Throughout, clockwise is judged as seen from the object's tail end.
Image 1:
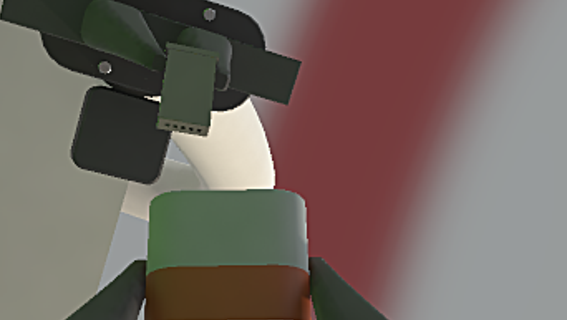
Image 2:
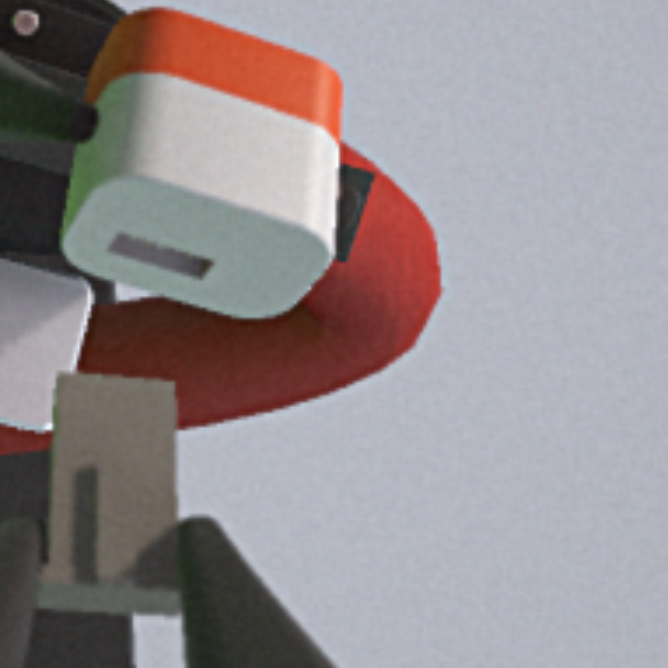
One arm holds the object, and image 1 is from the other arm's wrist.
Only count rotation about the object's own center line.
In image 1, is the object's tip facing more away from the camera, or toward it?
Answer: toward
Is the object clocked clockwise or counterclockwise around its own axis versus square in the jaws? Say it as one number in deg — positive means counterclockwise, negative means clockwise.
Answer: -8
